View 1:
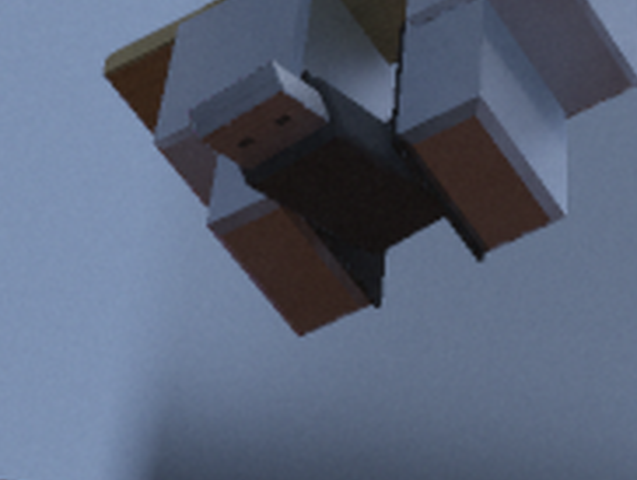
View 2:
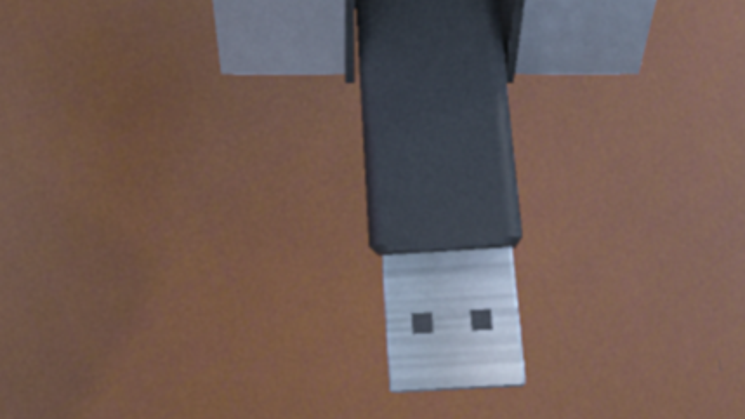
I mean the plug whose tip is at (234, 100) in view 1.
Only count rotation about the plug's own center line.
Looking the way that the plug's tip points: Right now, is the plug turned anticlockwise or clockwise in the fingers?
clockwise
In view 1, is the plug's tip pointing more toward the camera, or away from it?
toward
